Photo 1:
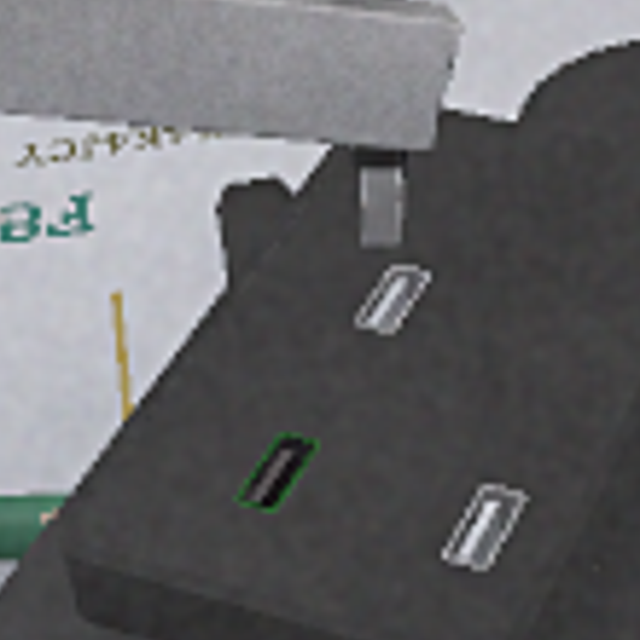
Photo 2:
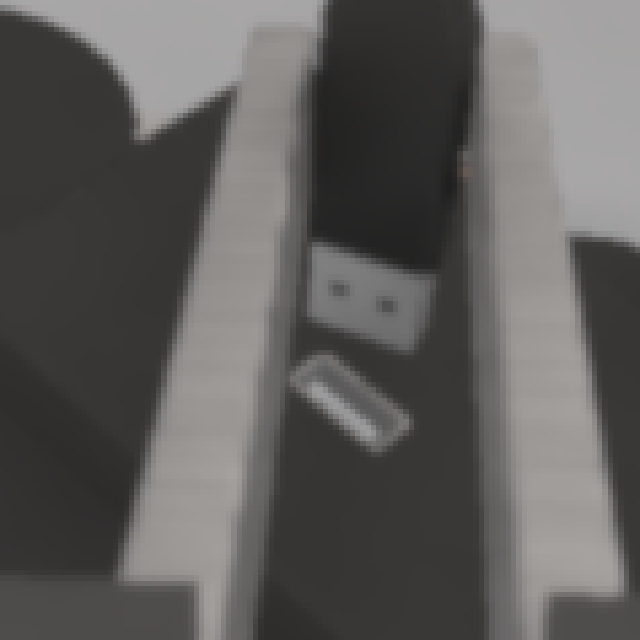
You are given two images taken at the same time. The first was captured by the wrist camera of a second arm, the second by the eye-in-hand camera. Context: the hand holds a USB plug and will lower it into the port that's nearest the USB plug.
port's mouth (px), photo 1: (393, 298)
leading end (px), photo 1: (385, 220)
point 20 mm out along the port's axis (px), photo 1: (381, 178)
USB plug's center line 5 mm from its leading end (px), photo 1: (383, 188)
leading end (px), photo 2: (366, 321)
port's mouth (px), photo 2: (349, 401)
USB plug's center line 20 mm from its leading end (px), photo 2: (383, 180)
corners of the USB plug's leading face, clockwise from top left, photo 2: (322, 289), (426, 325), (411, 354), (305, 317)
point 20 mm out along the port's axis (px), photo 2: (375, 278)
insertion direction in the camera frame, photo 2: [-0.17, 0.76, 0.63]
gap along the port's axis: 0.0132 m
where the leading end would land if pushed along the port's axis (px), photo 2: (349, 401)
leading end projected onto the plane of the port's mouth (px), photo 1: (393, 298)
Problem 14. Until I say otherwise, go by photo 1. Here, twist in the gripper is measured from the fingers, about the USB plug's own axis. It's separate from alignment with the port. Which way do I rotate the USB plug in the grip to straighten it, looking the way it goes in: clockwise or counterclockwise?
counterclockwise
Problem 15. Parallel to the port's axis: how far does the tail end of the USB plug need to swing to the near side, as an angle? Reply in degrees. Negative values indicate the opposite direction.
4
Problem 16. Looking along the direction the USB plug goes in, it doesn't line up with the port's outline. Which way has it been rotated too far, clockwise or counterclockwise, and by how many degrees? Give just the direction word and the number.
counterclockwise 20
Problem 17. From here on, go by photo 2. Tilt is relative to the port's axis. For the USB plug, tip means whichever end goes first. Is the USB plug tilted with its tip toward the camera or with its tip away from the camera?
It's tilted 2° with its tip toward the camera.
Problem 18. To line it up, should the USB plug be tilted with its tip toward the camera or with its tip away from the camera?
Tilt it 2° with its tip away from the camera.
